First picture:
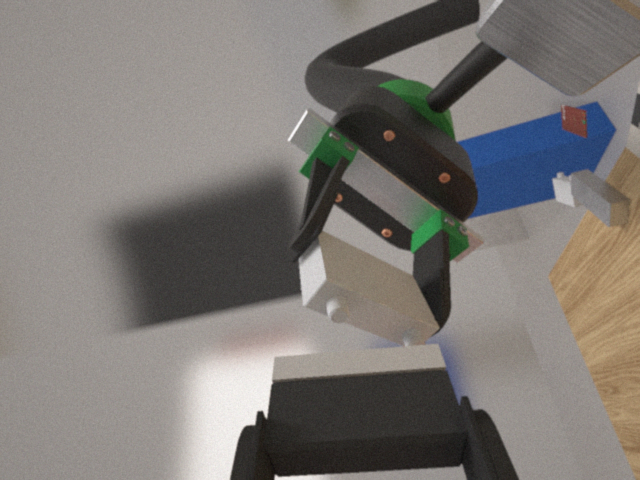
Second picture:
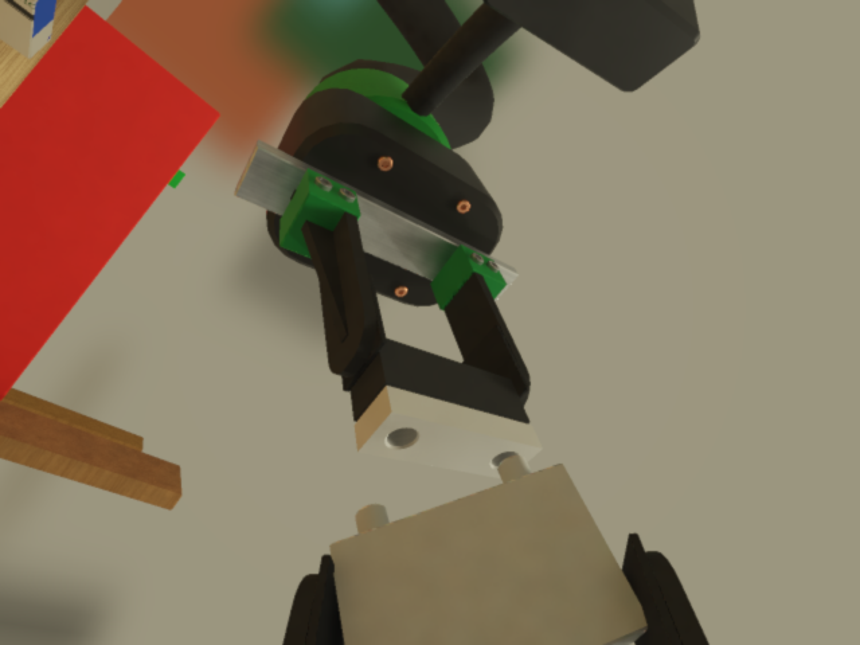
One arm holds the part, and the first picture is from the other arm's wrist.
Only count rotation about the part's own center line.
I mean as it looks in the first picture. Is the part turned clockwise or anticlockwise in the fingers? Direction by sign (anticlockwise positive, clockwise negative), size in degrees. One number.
2
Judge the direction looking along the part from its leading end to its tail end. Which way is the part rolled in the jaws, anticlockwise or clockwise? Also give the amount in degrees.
Anticlockwise, 2°
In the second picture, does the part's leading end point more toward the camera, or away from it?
Away
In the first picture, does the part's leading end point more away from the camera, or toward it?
Toward
